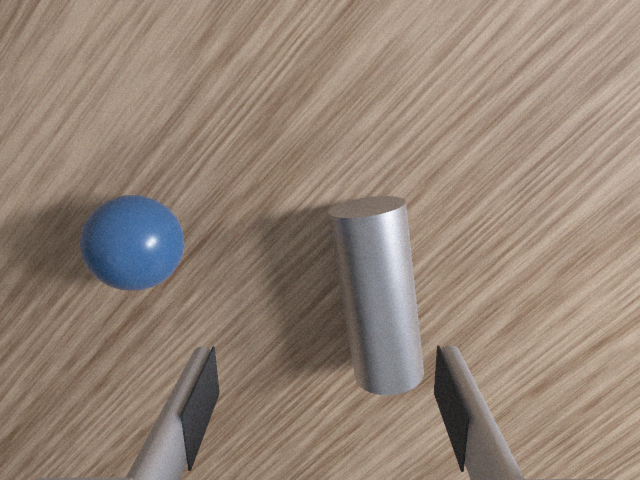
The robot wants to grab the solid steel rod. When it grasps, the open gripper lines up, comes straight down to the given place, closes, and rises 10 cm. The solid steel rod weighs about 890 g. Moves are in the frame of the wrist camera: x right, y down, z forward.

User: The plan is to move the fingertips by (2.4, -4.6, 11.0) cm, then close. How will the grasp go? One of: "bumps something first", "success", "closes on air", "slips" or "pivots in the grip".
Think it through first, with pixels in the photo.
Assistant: Open fingertips: (313, 218) and (426, 217)
Their height above the table: 1.3 cm
Way in: clear.
The fingers overlap it by 2.6 cm from their tips.
Width at the pads: 4.0 cm
Once gripped, the pads press on it head-on.
Weight: about 890 g
Center of mass: (378, 294), 4.2 cm horizontally from the middle of where it's gripped
That's more twist than the pads can resist.
Answer: pivots in the grip
